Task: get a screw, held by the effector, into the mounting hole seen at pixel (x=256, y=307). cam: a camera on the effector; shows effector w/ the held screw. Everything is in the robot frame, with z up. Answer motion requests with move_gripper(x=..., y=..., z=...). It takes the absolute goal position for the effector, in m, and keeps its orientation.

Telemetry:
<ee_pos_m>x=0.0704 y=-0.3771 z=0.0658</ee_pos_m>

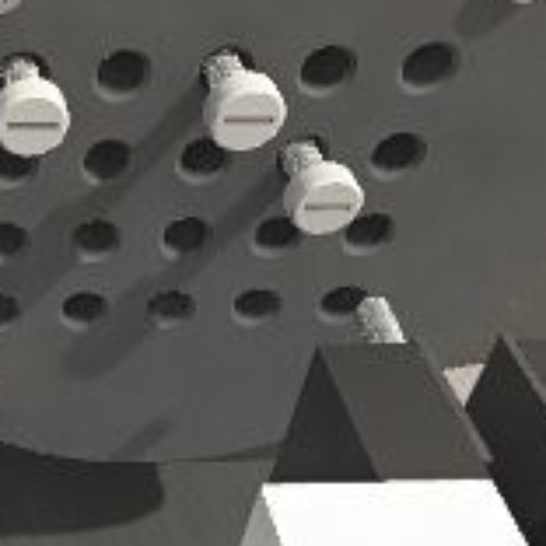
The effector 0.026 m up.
move_gripper(x=0.0704, y=-0.3771, z=0.0918)
